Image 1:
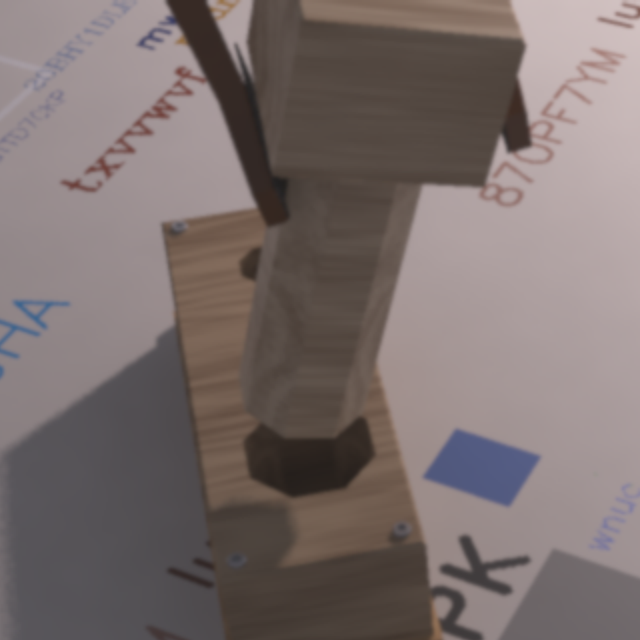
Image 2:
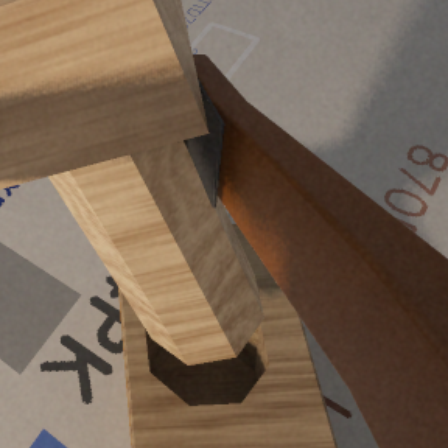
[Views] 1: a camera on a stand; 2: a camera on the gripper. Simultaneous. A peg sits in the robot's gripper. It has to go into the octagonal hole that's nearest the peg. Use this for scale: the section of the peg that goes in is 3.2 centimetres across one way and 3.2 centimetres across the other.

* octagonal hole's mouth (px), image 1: (309, 448)
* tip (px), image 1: (300, 393)
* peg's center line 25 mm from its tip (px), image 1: (316, 326)
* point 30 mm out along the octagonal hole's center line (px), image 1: (297, 369)
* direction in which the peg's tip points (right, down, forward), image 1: [-0.24, 0.65, 0.72]
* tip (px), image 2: (203, 307)
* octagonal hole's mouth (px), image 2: (204, 344)
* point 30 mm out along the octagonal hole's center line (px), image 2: (203, 293)
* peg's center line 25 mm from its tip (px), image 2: (177, 257)
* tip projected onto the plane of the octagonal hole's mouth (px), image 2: (204, 342)
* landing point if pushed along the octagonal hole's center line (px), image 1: (309, 449)
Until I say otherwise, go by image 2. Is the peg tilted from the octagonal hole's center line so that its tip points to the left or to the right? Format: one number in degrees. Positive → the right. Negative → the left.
15.0
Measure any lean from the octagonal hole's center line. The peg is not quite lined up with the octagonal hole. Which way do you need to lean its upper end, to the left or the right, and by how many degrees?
To the right, 15.0°
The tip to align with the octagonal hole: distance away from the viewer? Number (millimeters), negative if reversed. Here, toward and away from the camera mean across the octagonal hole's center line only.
-0.5
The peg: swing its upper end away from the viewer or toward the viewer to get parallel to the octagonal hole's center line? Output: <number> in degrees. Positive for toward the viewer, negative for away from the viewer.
1.5
